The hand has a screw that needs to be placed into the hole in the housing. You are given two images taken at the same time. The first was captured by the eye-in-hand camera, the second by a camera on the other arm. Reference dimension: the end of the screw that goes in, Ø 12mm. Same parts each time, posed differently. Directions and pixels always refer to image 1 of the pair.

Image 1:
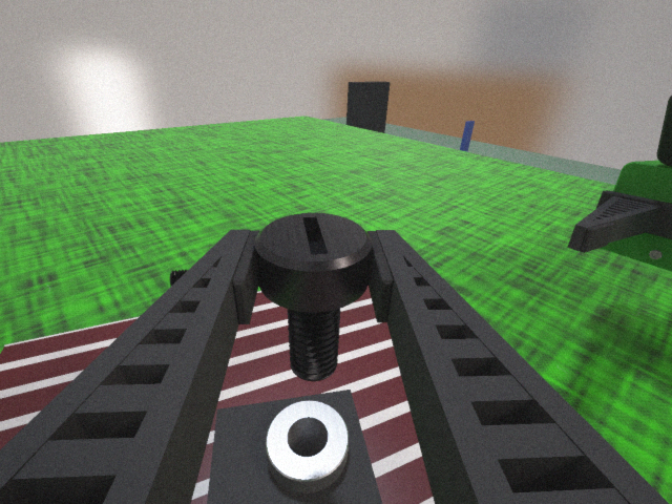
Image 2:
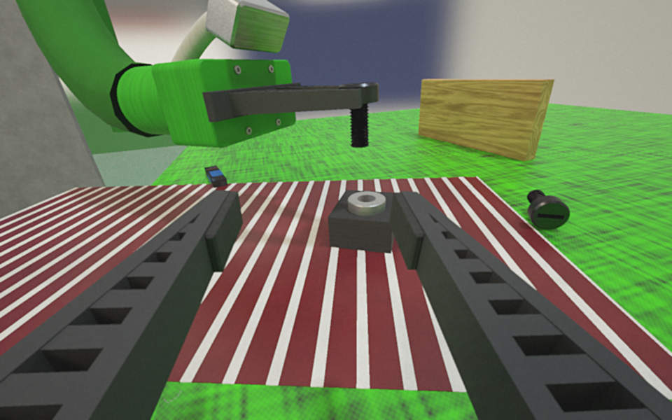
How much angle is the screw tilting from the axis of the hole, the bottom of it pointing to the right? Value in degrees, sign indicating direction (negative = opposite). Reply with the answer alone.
0
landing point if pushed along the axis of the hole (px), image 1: x=313, y=447

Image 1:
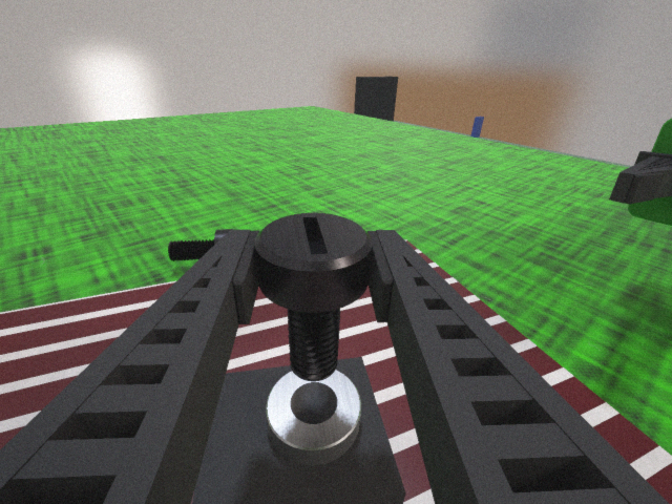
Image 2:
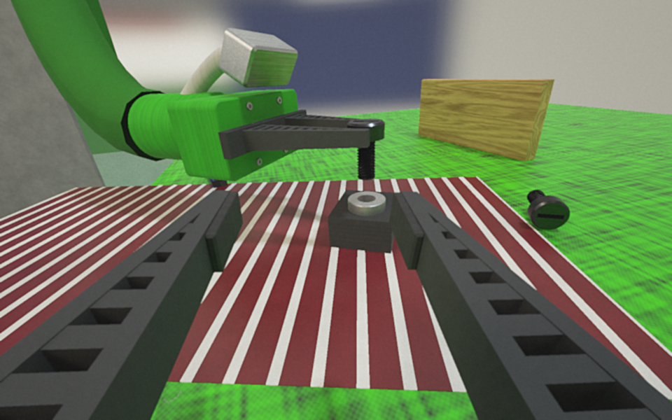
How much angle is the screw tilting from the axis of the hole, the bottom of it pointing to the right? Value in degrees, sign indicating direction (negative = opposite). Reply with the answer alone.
0
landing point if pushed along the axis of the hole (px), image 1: x=314, y=401

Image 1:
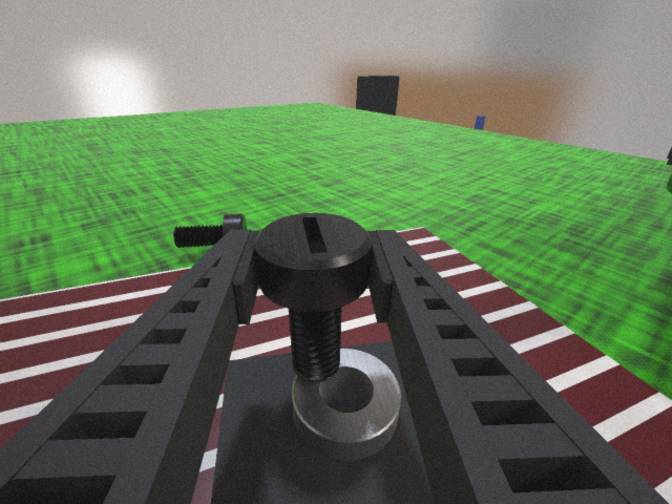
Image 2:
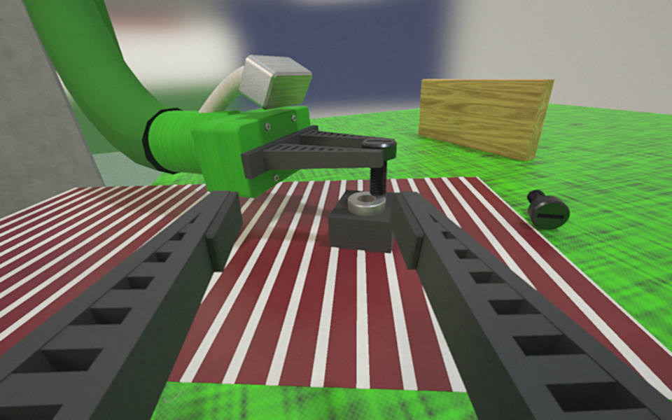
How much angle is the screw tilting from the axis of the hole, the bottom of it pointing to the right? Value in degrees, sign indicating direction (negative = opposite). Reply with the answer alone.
1
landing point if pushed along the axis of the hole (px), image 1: x=316, y=368

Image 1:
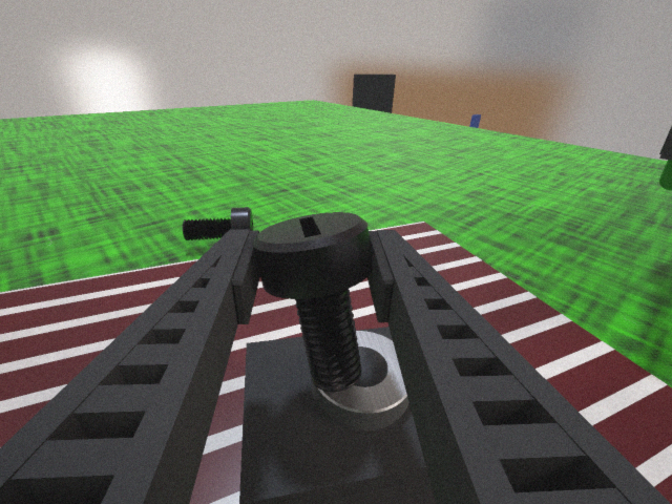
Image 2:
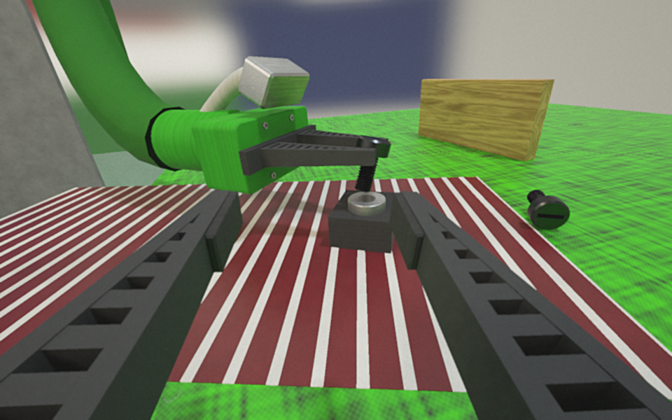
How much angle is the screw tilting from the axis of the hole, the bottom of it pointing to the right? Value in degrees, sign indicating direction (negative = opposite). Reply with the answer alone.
12
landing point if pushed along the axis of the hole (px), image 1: x=336, y=384

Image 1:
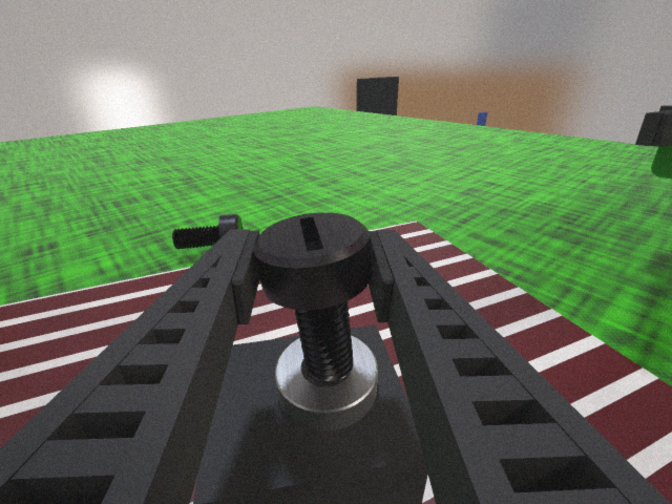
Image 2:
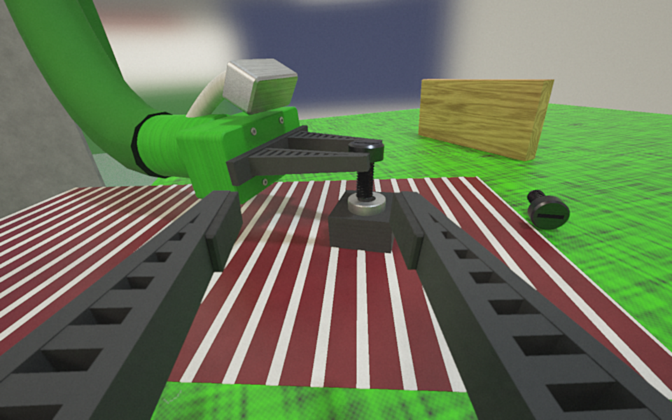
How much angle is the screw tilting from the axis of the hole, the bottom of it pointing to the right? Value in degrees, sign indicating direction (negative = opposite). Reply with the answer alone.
4
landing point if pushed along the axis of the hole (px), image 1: x=330, y=369
